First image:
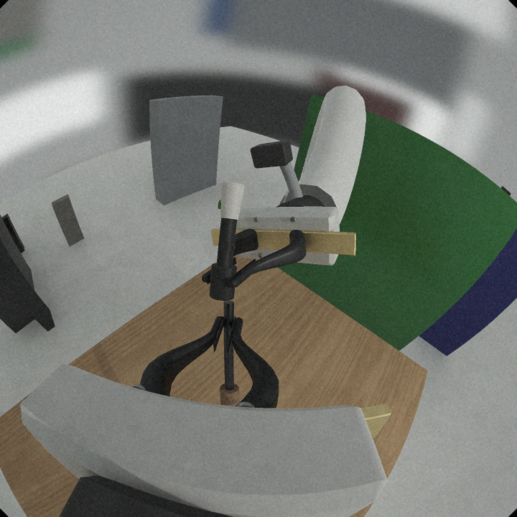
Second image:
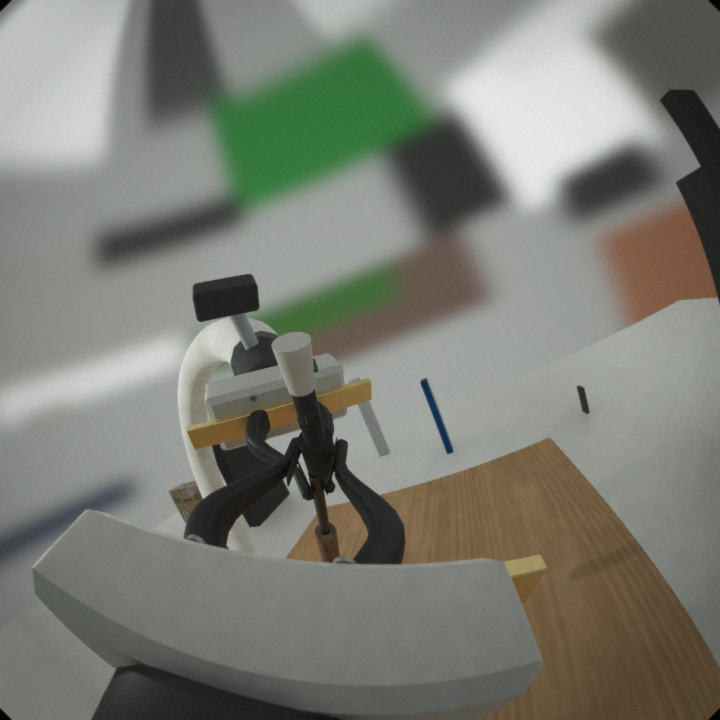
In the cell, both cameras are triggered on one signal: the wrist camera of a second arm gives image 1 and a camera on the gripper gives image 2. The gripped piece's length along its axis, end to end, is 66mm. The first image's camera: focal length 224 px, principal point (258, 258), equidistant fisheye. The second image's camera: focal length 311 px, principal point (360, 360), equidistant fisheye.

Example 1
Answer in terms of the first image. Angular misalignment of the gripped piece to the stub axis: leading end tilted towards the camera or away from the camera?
Away

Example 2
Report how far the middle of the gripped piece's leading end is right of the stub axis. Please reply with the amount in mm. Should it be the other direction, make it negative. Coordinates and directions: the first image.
-4

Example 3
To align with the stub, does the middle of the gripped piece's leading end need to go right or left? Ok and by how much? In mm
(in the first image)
Right, 4 mm

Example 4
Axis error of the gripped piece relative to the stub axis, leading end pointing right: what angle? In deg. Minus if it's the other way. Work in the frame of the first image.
-4.2

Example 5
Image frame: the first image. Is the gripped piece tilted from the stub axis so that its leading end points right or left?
Left
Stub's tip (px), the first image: (228, 302)
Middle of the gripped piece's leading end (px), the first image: (221, 296)
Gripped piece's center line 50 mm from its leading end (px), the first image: (229, 212)
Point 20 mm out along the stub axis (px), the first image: (229, 269)
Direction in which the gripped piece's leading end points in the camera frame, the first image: [-0.12, 0.98, 0.14]
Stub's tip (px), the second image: (314, 472)
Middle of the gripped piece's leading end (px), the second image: (322, 464)
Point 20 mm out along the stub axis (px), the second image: (310, 445)
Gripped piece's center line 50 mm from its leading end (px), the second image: (300, 379)
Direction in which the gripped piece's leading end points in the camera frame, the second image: [0.09, 0.83, 0.54]
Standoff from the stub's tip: 3 mm
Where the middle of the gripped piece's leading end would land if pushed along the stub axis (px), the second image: (322, 469)
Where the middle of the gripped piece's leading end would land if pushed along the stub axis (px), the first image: (221, 301)
